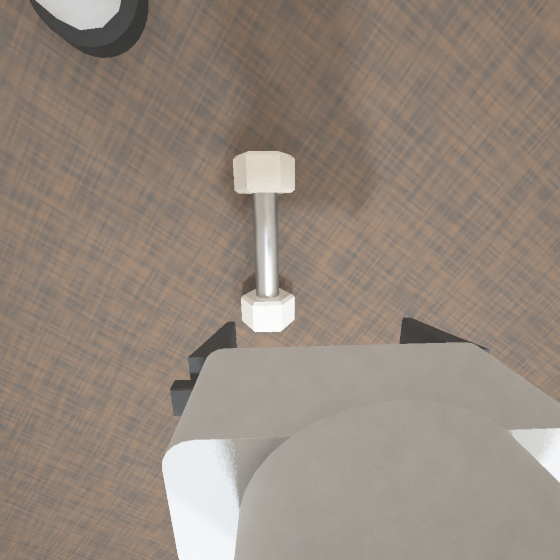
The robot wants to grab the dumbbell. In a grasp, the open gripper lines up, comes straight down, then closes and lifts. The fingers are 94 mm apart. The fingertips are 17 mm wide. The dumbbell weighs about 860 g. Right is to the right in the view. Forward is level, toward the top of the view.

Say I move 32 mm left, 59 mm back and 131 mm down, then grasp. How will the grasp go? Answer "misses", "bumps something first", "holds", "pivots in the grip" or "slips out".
slips out

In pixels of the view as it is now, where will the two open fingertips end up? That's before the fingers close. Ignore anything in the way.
(225, 326) and (310, 324)

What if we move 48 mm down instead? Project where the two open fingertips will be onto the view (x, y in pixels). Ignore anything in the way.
(244, 303) and (371, 300)

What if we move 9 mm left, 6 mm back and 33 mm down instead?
(229, 320) and (364, 316)
